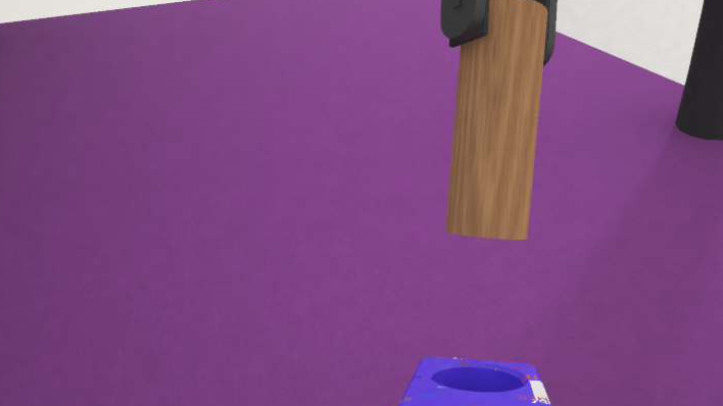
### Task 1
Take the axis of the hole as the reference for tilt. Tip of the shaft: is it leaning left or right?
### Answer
Left.
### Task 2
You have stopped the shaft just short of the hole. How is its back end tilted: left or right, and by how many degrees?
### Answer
Right, 2°
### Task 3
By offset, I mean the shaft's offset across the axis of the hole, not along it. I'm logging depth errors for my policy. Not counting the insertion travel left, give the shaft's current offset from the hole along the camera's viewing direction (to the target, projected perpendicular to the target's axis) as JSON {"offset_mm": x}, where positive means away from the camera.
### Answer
{"offset_mm": 2}
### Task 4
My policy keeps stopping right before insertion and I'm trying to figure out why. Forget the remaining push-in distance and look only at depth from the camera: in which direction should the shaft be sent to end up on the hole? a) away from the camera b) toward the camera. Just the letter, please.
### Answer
b
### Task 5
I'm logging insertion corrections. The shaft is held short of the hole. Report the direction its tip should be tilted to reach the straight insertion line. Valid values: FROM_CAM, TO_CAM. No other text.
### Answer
TO_CAM
